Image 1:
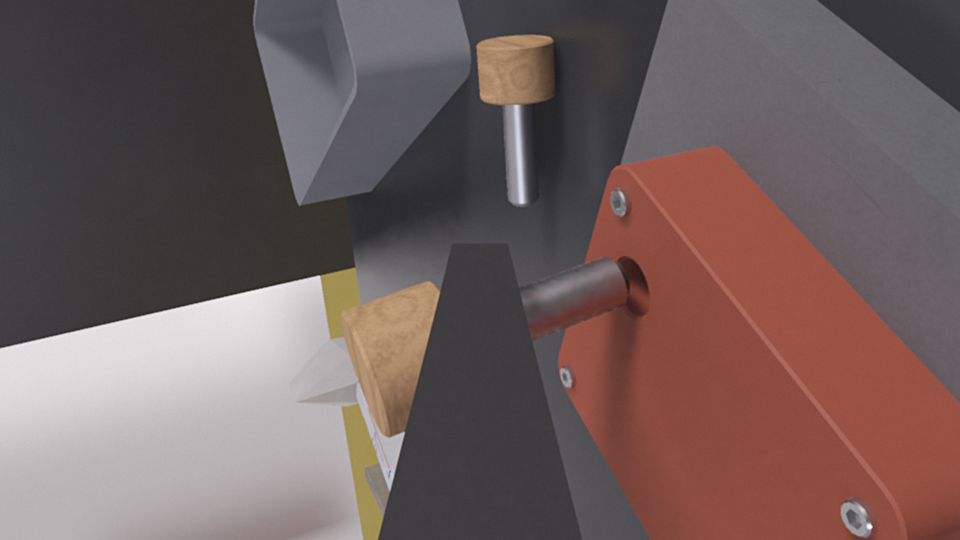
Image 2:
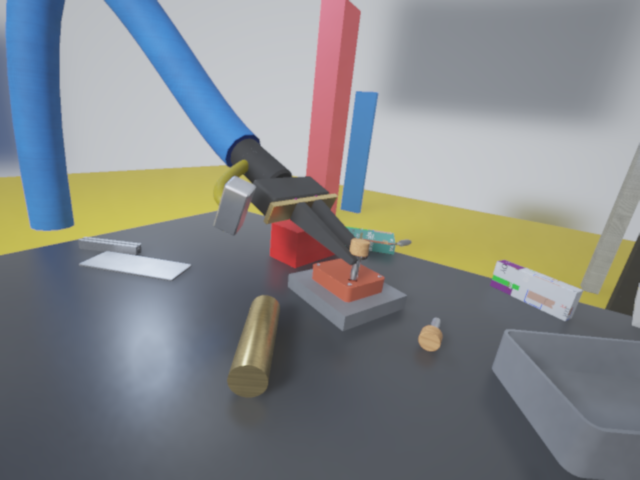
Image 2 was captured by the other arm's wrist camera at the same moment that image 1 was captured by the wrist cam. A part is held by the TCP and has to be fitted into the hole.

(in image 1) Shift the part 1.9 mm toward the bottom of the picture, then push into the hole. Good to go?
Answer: No. Swing the part's tail end 5.3° toward the top of the picture and 3.9° toward the viewer, pivoting on its tip. Then make that move, and push it straight in.
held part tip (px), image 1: [620, 278]
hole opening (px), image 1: [631, 288]
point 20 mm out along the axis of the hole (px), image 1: [514, 319]
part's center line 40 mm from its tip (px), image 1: [375, 370]
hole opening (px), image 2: [352, 279]
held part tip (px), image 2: [353, 279]
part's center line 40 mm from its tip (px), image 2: [360, 242]
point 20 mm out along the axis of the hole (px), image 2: [355, 262]
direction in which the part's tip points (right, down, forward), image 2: [-0.17, 0.96, 0.24]
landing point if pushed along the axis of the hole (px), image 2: [352, 280]
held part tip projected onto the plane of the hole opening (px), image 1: [628, 276]
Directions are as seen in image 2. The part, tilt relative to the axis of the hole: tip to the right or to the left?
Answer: left
